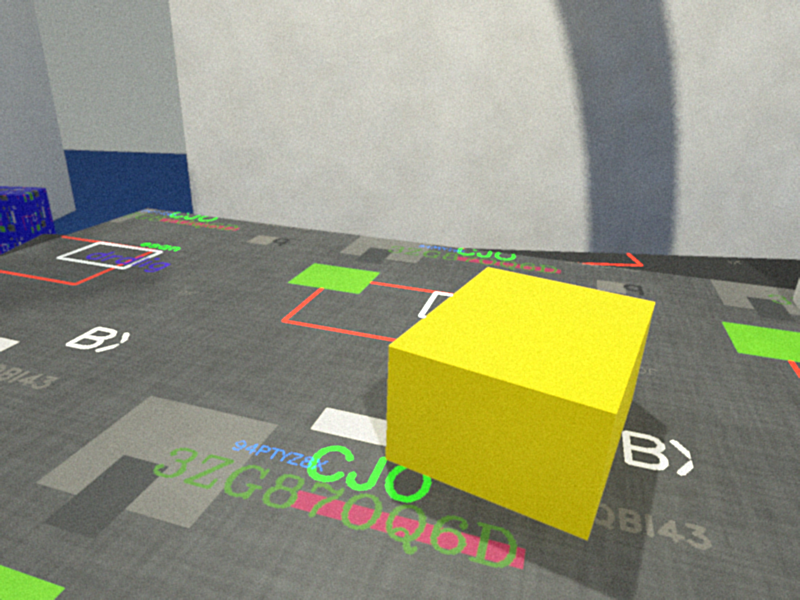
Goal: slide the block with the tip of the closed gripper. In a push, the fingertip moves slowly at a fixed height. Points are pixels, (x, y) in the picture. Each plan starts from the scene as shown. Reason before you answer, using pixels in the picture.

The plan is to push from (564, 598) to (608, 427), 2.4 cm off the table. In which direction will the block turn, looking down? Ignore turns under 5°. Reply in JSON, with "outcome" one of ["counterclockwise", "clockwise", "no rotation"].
Center of mass: (527, 376)
Looking along the push, its line passes 2.8 cm right of the center of mass.
Pushing on the right turns it counterclockwise.
Answer: {"outcome": "counterclockwise"}

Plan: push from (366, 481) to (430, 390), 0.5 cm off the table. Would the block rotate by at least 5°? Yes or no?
Center of mass: (527, 376)
Looking along the push, its line passes 3.3 cm left of the center of mass.
Pushing on the left turns it clockwise.
Answer: Yes

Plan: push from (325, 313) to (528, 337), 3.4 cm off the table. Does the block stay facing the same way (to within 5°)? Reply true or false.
Center of mass: (527, 376)
The line of the push goes through the center of mass.
That leaves almost no lever to turn it.
Answer: true
